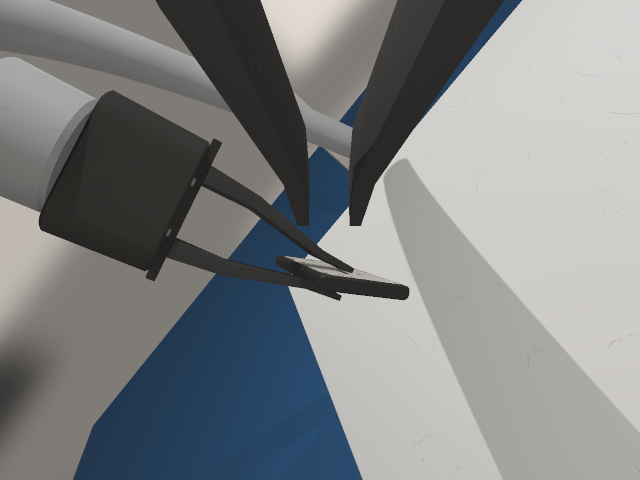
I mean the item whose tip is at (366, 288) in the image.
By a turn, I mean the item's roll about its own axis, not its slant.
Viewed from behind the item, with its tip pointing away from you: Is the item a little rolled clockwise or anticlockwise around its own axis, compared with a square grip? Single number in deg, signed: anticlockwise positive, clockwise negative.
-16

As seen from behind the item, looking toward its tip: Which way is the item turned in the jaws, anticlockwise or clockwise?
clockwise

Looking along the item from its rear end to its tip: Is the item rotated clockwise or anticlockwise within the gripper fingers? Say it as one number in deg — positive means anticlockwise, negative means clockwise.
-16

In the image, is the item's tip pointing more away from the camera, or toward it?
toward
